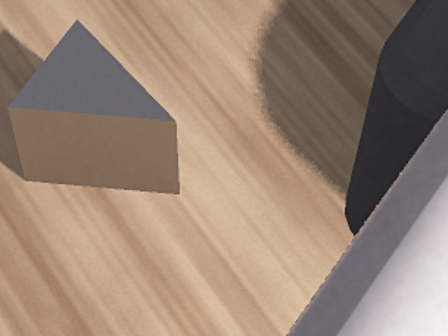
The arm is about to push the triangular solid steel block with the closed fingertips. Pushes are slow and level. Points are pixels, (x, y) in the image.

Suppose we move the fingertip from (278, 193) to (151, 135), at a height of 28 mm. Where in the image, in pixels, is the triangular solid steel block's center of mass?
(92, 120)

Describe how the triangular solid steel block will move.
It slides along with almost no turn.
